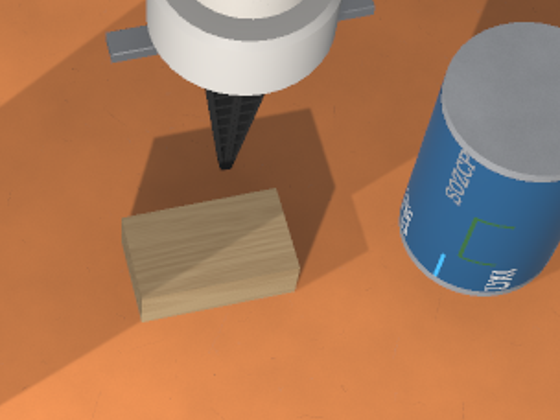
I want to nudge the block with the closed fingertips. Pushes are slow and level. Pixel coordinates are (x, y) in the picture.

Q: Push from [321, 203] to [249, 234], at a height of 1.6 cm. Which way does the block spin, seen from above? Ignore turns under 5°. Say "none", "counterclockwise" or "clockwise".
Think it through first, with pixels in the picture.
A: In the picture, it goes mostly left.
The center of mass is at [208, 255]. Projected to the push's height, it's at [209, 251].
The push's line passes through the center of mass.
Pushing left, through the center of mass, slides it with almost no turn.
Answer: none
